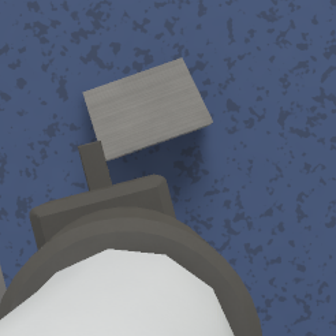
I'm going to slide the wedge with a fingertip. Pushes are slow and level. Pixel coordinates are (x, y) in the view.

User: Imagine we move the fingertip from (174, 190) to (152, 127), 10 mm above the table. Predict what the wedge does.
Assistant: It slides along with almost no turn.
